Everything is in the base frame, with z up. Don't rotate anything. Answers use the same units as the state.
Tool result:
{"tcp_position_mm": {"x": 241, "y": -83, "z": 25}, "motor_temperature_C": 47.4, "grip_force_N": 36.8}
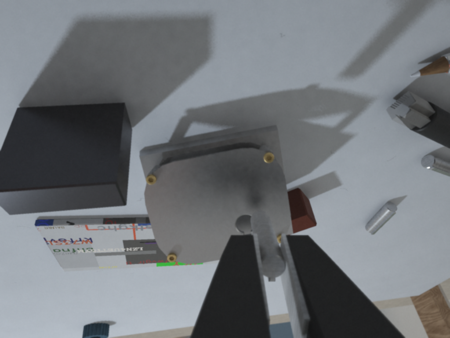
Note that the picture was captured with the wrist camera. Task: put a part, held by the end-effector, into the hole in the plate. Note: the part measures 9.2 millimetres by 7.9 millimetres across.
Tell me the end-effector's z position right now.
25 mm
